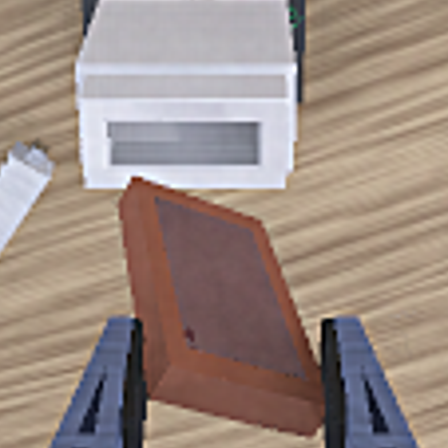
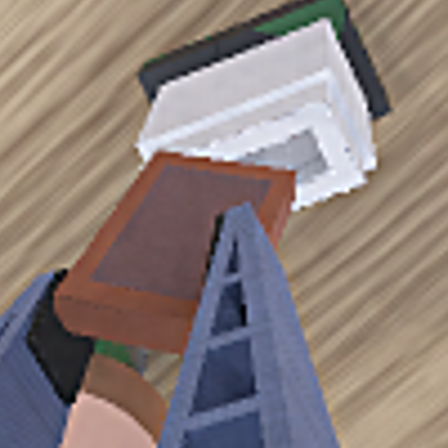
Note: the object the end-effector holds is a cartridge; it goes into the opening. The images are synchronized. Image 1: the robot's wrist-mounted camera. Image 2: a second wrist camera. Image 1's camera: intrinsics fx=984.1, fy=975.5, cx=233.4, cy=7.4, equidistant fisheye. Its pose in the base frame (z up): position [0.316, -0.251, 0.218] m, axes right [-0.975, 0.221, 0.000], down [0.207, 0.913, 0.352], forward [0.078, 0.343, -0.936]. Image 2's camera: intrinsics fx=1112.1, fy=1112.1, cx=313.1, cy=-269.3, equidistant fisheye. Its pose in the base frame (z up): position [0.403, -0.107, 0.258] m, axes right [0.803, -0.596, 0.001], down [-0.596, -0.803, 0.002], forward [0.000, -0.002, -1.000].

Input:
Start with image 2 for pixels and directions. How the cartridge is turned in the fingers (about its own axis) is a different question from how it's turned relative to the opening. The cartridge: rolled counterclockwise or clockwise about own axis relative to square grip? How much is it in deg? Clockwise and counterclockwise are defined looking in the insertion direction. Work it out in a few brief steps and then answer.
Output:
Across its tip, its midline runs from (156, 165) to (295, 186)
Square in the fingers, that would run from (163, 194) to (289, 156)
So it's rolled about 28° clockwise
=> 28° clockwise

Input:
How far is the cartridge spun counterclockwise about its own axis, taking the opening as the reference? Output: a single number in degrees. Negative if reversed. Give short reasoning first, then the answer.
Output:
Across its tip, its midline runs from (156, 165) to (295, 186)
Matched to the opening, that would run from (163, 194) to (289, 156)
So it's rolled about 28° clockwise
=> -28

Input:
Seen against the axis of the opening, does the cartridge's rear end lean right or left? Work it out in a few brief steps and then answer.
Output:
Tip at (225, 176)
30 mm back along its center line: (178, 260)
If it were straight, that would be at (210, 250)
The difference has a component of 30.0 px left
At about 6.57 px/mm, that's 30.0 / 6.57 = 4.6 mm
Its rear end leans asin(4.6 / 30) = 9° that way, so its tip points right
=> Left

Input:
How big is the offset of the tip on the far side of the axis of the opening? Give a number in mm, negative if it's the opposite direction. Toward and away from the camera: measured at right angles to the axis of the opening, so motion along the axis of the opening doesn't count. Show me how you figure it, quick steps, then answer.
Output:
Image 2: tip at (225, 176), opening at (253, 178)
Image 1: tip at (190, 212), opening at (183, 146)
Let g be the gap along the axis, d the offset away from image 2's camera, and s the offset to the right in image 2
s ≈ -5.1 mm
In image 2 it looks 0.3 mm out along the axis: 0.4 g + 0.92 d + 0.03 s = 0.3
In image 1 it looks 11.6 mm out along the axis: 0.48 g - 0.78 d - 0.4 s = 11.6
Solving: g = 12.1 mm, d = -4.8 mm
=> -4.8

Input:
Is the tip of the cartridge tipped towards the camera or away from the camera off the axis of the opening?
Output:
Towards

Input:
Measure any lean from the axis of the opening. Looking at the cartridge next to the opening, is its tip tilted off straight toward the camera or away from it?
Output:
Its tip is tilted off toward the camera.
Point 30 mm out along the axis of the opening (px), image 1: (175, 236)
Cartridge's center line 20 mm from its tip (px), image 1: (209, 278)
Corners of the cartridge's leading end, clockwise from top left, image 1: (133, 174), (261, 219), (245, 247), (117, 204)
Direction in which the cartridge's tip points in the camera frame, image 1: [-0.18, -0.35, 0.92]
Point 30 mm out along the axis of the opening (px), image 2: (243, 247)
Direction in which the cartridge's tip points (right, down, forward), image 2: [0.17, -0.07, 0.98]
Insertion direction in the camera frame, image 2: [0.00, 0.00, 1.00]
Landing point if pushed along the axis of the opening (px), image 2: (230, 151)
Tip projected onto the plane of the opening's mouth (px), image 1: (193, 177)
